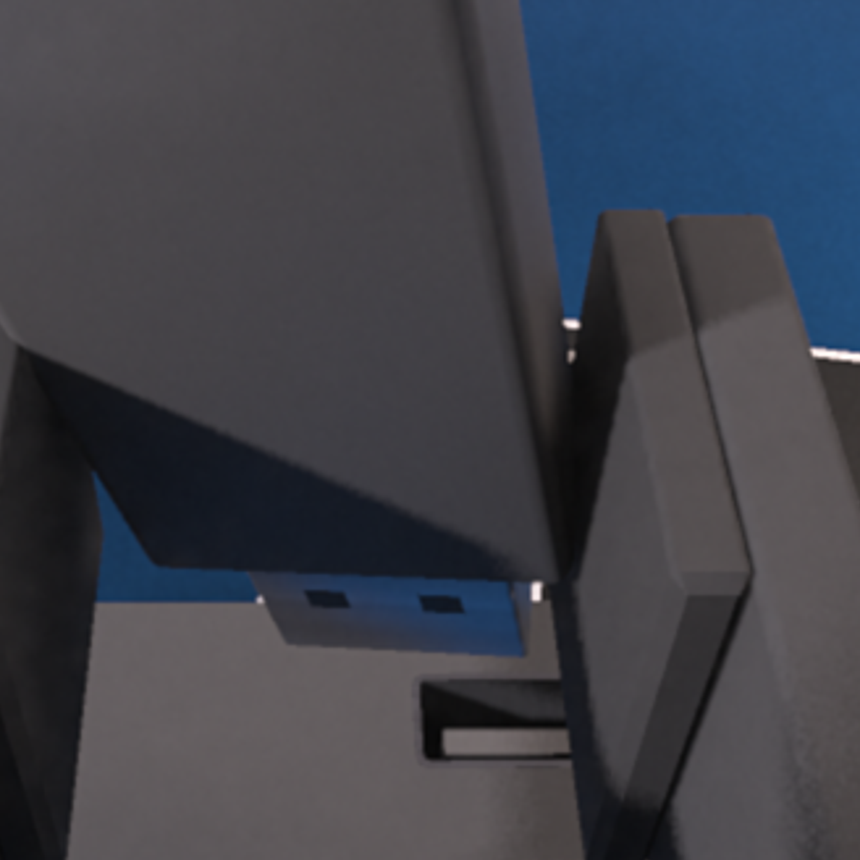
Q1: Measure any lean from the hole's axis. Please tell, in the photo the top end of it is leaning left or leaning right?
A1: left
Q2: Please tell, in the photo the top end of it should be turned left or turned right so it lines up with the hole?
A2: right
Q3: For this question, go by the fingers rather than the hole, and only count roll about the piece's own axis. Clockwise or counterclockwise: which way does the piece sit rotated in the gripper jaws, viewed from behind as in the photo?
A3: Clockwise
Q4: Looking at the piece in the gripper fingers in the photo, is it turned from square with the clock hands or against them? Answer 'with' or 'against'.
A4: with
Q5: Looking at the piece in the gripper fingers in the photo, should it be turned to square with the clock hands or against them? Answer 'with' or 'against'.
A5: against
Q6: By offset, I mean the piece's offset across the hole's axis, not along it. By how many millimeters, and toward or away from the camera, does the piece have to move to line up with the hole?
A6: 2.3 mm away from the camera.
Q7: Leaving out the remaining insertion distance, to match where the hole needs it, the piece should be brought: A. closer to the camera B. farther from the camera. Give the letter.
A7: B
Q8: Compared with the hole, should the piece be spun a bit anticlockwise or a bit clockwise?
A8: anticlockwise
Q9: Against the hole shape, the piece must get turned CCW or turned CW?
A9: CCW
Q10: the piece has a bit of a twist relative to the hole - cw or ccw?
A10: cw
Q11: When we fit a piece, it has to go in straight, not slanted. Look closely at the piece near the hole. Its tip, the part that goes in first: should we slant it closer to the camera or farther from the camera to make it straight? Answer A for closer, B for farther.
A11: A
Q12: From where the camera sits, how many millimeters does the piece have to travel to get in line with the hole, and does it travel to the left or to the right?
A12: 7.0 mm, to the right
